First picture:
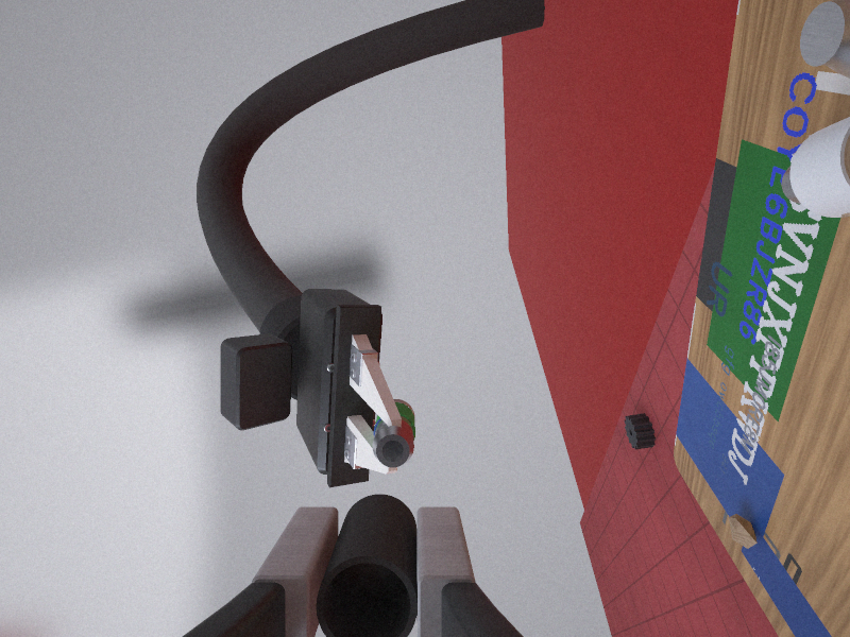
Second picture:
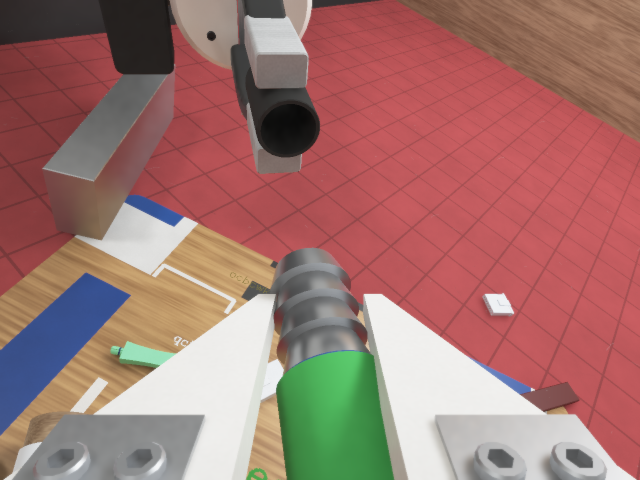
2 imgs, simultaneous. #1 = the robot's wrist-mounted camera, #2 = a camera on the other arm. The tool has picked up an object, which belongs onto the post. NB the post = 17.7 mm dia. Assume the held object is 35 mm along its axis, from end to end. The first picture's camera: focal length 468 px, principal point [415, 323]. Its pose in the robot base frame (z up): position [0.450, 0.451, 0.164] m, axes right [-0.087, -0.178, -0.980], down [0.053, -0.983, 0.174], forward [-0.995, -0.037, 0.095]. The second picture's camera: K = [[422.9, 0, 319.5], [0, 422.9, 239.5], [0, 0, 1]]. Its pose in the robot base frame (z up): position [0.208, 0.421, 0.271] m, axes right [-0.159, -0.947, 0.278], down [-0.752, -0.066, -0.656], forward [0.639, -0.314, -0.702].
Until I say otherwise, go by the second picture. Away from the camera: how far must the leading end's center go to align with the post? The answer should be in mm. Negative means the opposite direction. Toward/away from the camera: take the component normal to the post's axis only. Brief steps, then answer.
The second picture: leading end at [288, 130], post at [305, 270]
The first picture: leading end at [379, 530], post at [392, 451]
Let g be the gap along the axis, d the offset away from the second picture's camera, and s the offset to the right in the second picture
s ≈ 4.6 mm
In the second picture it looks 44.9 mm out along the axis: 0.74 g - 0.67 d + 0.02 s = 44.9
In the first picture it looks -1.6 mm across the axis (right is positive): 0.99 d - 0.15 s = -1.6
Solving: g = 59.7 mm, d = -0.9 mm
=> 0.9

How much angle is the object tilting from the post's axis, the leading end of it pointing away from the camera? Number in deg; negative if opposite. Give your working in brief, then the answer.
Leading end at [288, 130]
20 mm back along its center line: [279, 101]
If it were straight, that would be at [281, 102]
The difference has a component of 1.4 px toward the camera
At about 2.68 px/mm, that's 1.4 / 2.68 = 0.5 mm
Its back end leans asin(0.5 / 20) = 1° that way, so its leading end points away from the camera
=> 1

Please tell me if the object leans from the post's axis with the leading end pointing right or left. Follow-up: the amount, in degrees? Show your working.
Leading end at [288, 130]
20 mm back along its center line: [279, 101]
If it were straight, that would be at [281, 102]
The difference has a component of 1.6 px left
At about 2.82 px/mm, that's 1.6 / 2.82 = 0.6 mm
Its back end leans asin(0.6 / 20) = 2° that way, so its leading end points right
=> 2° right

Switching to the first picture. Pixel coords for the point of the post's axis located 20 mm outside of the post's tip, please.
[391, 467]

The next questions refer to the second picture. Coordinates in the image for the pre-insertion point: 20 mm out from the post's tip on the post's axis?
[292, 213]

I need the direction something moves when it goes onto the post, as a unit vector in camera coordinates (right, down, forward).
[0.19, 0.68, -0.71]

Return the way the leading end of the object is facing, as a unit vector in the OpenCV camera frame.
[0.22, 0.69, -0.69]

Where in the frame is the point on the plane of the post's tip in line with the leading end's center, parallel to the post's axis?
[325, 262]

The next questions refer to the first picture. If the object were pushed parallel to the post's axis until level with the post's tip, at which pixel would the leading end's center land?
[388, 461]

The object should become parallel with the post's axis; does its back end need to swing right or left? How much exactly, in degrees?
1° right
